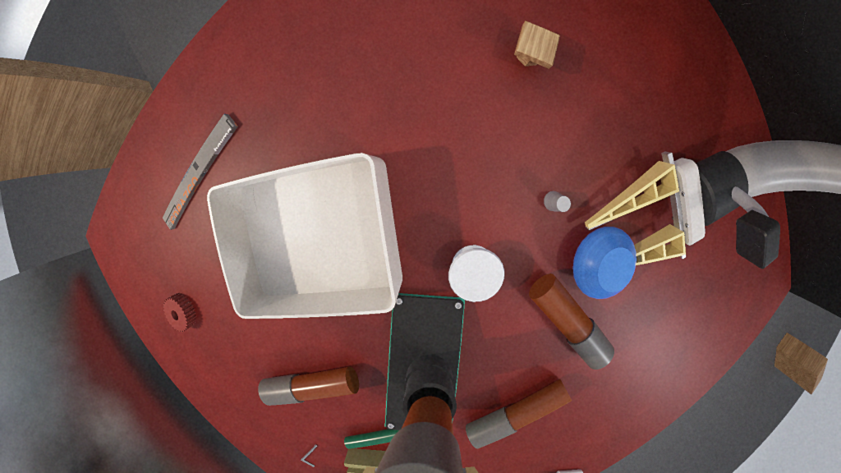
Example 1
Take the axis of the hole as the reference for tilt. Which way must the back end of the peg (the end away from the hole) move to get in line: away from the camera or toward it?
Away from the camera
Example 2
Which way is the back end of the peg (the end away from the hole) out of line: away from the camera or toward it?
Toward it
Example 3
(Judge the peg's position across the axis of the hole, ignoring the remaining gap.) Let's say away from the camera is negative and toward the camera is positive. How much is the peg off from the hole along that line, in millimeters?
-4.3 mm
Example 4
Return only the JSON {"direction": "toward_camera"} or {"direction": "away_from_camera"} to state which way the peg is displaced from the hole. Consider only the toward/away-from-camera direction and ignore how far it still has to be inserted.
{"direction": "away_from_camera"}
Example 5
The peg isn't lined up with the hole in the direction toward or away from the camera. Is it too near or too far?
Too far
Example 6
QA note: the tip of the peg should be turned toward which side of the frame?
Left
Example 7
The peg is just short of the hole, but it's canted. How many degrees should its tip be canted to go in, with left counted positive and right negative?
+2°
